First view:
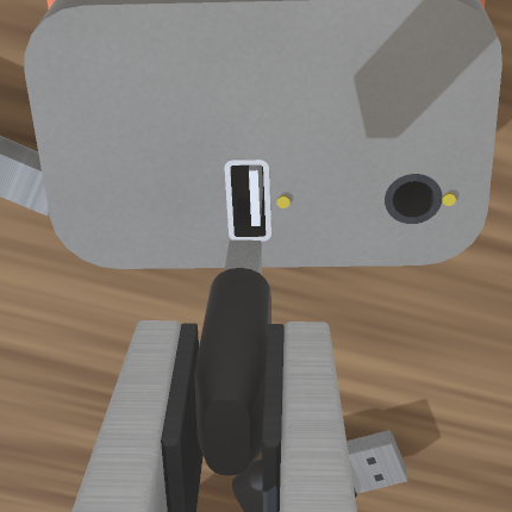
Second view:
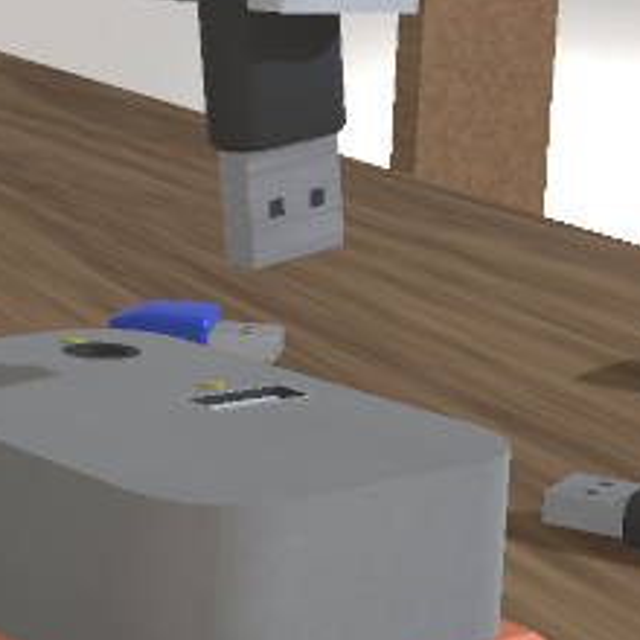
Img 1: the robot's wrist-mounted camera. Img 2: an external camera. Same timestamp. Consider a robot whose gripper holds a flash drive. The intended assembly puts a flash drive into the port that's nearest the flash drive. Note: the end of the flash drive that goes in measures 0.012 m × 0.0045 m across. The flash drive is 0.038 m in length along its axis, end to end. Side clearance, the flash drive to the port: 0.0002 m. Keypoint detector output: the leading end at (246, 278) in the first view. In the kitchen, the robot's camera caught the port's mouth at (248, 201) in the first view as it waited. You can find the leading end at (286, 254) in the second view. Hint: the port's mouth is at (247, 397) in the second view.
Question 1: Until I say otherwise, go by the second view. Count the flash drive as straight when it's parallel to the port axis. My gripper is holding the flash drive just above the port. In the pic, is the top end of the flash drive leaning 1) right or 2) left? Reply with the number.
2

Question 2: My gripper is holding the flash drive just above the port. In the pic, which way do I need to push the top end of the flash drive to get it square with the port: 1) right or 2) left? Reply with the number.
1

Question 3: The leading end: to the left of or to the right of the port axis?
right

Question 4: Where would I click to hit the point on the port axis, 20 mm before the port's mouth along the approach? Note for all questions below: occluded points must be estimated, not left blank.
(256, 198)

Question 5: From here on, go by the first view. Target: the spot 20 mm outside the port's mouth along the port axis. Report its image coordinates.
(241, 277)

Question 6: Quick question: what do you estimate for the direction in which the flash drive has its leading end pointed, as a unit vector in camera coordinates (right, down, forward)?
[0.03, -0.38, 0.92]

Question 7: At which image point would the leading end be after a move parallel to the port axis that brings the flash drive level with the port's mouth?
(250, 226)

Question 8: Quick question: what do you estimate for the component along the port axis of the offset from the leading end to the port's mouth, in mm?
14.1 mm

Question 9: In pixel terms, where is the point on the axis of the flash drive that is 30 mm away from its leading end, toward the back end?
(232, 398)

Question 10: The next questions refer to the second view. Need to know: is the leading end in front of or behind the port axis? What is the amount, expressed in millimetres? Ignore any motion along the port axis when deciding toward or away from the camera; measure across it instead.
behind, 3.0 mm

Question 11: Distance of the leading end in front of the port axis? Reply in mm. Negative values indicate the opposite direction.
-3.0

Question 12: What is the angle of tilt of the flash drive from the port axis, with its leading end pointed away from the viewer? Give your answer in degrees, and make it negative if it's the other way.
5.4

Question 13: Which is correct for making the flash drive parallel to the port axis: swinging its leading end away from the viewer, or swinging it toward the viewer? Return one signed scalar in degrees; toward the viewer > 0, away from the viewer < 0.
5.4

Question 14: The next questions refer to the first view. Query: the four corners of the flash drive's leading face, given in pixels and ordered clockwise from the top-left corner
(228, 239), (261, 239), (262, 317), (230, 317)

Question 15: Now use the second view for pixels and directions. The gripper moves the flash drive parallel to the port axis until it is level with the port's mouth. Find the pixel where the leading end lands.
(279, 391)

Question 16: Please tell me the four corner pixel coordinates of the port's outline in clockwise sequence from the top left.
(183, 399), (278, 385), (309, 394), (215, 409)

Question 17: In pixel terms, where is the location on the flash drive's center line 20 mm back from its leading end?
(272, 58)

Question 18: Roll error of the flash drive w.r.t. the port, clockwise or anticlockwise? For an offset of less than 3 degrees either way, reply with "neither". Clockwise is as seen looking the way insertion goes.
neither

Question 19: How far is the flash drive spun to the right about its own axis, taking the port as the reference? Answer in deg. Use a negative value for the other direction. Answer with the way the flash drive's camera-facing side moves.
-1.2

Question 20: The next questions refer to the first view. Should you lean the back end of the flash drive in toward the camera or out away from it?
away

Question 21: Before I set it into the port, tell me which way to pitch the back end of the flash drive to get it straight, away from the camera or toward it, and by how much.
Away from the camera by 8.5°

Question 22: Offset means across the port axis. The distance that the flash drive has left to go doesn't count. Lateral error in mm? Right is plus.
0.7 mm

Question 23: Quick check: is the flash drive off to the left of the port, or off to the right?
It's off to the right.
